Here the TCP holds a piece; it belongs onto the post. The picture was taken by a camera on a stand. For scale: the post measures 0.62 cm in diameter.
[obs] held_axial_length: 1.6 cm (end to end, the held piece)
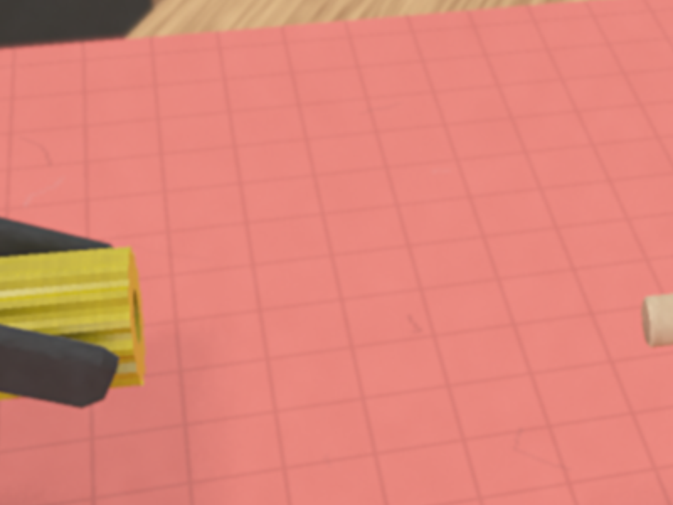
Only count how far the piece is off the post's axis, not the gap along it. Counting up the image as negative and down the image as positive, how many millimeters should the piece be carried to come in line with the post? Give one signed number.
+6.6 mm
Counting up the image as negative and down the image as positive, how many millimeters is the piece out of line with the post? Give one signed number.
-6.6 mm
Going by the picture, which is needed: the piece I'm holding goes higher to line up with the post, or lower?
lower
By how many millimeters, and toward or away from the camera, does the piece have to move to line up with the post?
8.1 mm toward the camera.
